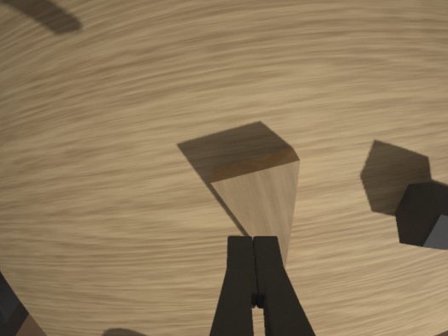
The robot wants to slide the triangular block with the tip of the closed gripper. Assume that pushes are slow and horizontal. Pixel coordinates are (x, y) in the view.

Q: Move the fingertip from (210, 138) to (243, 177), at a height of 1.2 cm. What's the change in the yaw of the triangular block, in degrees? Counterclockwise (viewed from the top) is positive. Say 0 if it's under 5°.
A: 0
